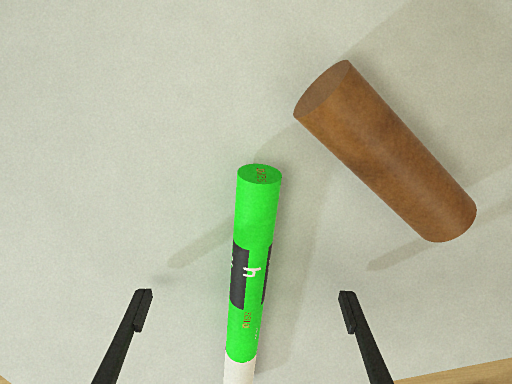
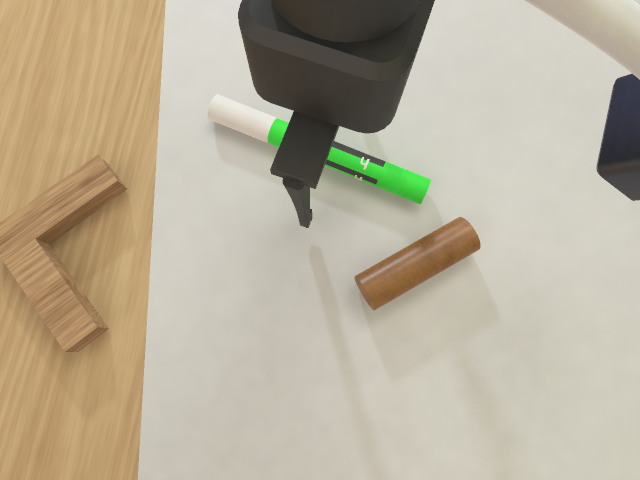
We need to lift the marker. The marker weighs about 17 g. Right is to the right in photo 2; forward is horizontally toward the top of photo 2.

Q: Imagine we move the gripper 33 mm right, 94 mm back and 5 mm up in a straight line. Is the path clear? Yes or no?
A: No
